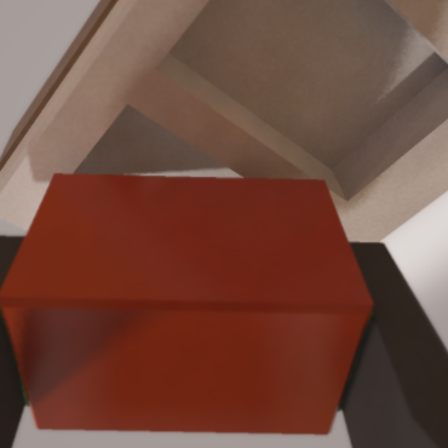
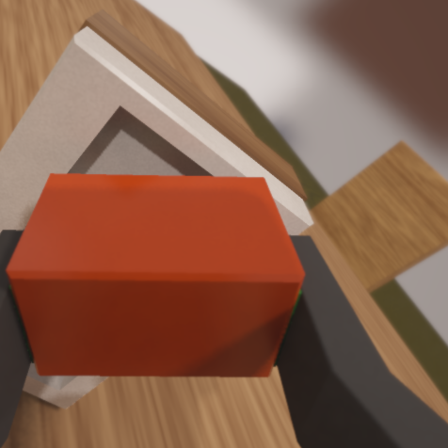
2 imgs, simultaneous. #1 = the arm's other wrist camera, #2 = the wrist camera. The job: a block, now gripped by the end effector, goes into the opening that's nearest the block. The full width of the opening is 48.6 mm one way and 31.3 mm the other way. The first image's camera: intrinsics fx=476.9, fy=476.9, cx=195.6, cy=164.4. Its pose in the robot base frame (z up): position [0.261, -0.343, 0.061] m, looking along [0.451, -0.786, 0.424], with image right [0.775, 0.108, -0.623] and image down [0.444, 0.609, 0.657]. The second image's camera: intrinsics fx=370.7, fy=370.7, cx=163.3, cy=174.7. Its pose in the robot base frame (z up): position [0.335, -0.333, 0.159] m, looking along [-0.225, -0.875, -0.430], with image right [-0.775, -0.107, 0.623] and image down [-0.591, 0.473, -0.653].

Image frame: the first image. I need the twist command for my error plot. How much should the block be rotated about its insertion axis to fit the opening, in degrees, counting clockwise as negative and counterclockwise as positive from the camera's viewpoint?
-37°
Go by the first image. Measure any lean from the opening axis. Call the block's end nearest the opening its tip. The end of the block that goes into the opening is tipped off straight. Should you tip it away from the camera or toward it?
toward
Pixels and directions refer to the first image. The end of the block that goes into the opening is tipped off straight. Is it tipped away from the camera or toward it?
away
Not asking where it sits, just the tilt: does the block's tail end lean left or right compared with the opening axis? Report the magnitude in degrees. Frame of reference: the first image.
Left, 4°
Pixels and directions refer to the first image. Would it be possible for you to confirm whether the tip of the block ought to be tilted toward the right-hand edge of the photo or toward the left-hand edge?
It ought to be tilted toward the left-hand edge.
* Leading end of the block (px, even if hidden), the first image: (188, 238)
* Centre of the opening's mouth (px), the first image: (183, 220)
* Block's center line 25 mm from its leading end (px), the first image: (185, 349)
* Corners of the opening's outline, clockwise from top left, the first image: (127, 104), (318, 225), (223, 303), (39, 215)
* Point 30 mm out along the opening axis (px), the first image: (190, 351)
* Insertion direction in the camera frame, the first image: [-0.06, -0.58, 0.81]
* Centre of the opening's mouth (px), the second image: (161, 206)
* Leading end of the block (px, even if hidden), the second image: (156, 224)
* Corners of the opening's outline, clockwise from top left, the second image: (120, 105), (271, 219), (192, 283), (51, 193)
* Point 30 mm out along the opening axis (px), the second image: (151, 298)
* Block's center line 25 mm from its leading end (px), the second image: (155, 311)
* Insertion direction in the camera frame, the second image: [0.06, -0.51, 0.86]
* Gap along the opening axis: 6.2 mm
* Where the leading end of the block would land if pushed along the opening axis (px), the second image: (158, 209)
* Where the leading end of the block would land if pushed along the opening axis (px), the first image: (187, 216)
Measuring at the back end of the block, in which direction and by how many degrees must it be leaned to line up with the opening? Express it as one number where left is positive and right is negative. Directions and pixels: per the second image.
+4°
